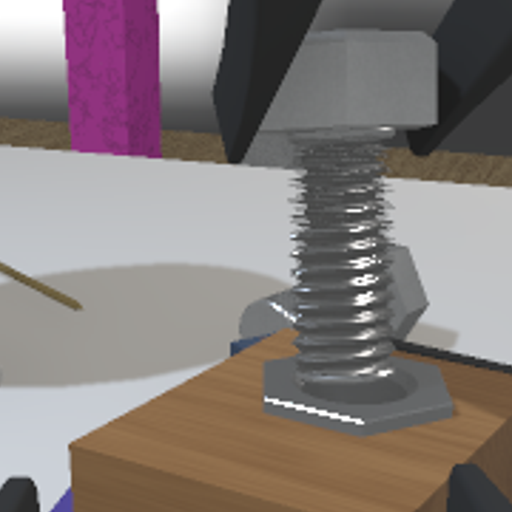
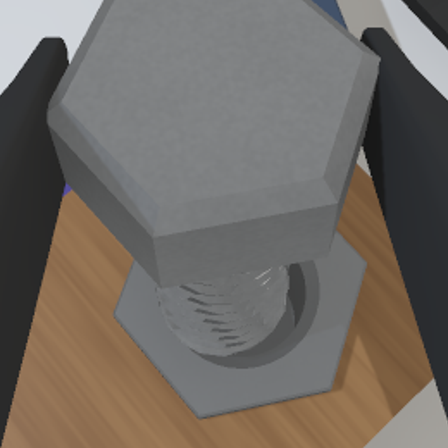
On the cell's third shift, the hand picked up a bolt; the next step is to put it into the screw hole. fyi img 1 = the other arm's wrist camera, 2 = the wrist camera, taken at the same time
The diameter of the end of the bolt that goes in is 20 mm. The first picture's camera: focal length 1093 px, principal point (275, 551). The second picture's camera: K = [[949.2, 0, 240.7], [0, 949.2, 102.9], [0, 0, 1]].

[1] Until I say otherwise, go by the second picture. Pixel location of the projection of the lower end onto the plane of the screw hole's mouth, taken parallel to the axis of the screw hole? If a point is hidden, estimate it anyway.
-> (222, 297)
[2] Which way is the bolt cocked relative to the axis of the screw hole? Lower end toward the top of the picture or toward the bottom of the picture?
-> Down
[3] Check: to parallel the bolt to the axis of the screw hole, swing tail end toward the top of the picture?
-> No
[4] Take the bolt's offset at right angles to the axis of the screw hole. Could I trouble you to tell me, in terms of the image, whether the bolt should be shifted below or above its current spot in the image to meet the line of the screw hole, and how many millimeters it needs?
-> Above, 1.5 mm
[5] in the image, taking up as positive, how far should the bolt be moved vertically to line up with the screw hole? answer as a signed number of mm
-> +1.5 mm
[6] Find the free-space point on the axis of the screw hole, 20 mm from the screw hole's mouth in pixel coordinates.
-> (242, 258)
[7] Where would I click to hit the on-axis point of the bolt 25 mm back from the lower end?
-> (219, 222)
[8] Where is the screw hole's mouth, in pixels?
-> (241, 287)
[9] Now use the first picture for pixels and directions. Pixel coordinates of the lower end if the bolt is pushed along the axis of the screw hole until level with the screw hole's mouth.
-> (343, 384)
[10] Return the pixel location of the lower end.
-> (344, 375)
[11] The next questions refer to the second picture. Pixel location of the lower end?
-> (222, 294)
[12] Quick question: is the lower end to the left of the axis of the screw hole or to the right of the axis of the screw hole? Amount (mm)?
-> 3.0 mm left
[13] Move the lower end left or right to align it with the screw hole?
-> Right
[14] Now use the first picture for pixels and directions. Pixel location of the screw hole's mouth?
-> (354, 380)
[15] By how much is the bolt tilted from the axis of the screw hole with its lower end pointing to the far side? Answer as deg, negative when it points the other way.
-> -10
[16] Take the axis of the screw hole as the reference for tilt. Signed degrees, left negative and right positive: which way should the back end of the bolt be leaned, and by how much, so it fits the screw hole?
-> +5°
